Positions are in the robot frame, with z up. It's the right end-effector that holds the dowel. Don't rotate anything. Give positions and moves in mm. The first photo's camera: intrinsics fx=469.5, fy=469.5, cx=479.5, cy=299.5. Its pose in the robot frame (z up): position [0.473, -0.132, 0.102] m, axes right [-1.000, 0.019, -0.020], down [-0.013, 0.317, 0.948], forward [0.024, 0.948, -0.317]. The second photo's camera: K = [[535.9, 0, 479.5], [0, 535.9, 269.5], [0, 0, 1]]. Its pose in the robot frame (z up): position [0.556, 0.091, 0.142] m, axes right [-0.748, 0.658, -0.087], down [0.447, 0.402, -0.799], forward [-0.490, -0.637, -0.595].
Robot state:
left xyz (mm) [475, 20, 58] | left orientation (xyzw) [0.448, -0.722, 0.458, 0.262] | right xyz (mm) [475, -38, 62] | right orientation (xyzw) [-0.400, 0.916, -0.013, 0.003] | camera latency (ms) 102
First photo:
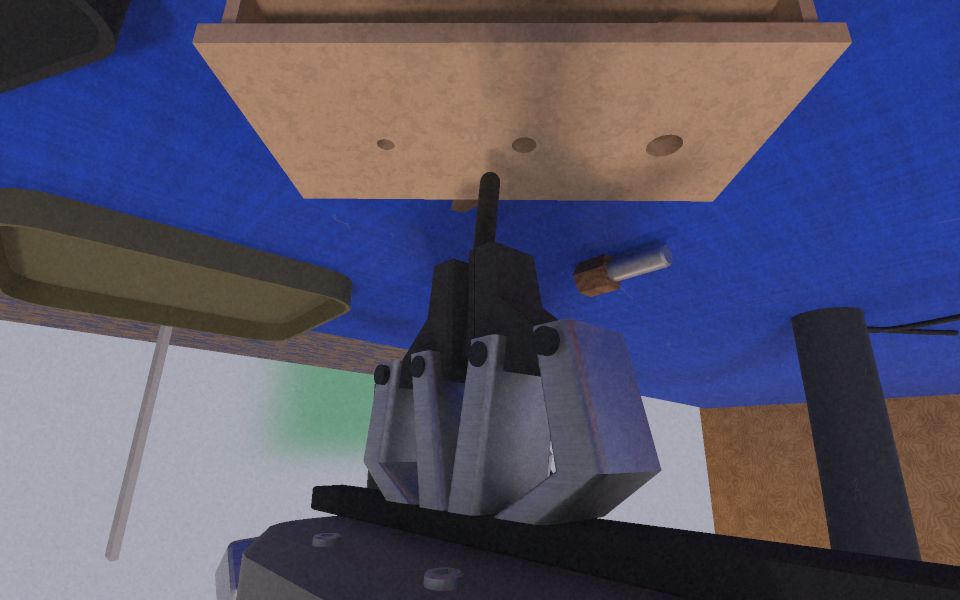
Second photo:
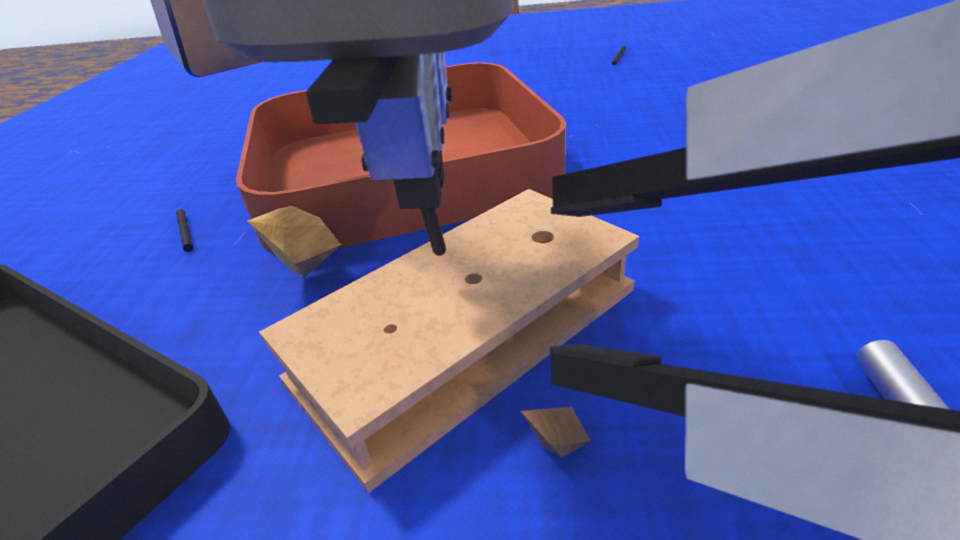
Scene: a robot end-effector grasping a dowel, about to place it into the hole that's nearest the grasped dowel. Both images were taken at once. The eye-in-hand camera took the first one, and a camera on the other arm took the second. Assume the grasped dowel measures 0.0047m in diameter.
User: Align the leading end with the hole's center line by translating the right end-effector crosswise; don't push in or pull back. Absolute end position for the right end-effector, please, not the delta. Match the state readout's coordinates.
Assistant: [467, -32, 62]
